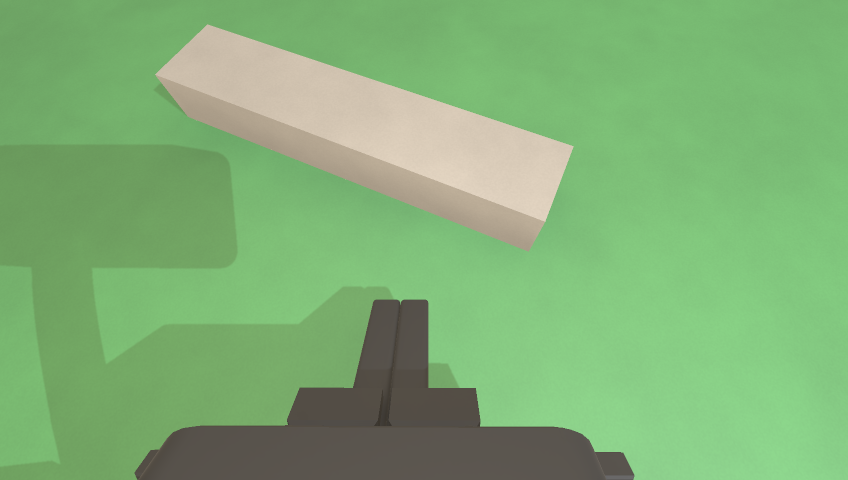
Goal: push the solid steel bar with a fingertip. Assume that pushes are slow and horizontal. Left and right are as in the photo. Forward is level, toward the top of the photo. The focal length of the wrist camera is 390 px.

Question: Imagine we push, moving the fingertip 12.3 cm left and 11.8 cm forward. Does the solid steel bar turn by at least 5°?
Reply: No.

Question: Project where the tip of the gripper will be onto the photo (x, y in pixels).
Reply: (150, 79)

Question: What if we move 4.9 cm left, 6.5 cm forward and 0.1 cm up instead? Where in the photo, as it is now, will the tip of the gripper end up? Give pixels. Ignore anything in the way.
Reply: (287, 167)

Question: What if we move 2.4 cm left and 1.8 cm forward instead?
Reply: (336, 275)

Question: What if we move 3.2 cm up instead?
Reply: (393, 294)
